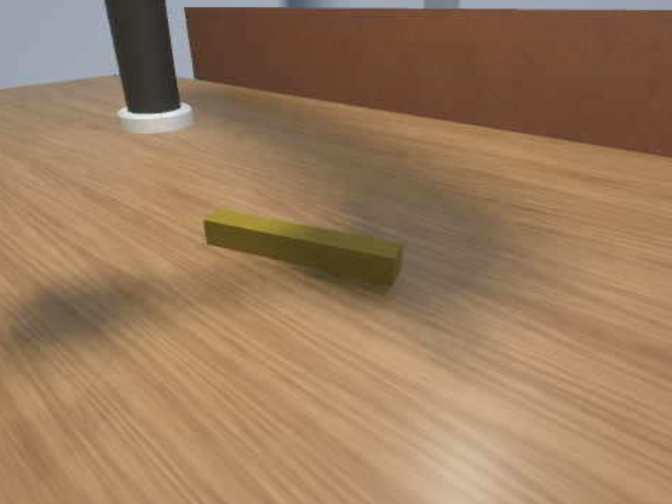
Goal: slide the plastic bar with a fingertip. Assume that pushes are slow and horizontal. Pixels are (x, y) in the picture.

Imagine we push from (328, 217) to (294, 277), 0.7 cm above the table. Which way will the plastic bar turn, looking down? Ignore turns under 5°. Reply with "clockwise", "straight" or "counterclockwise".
clockwise
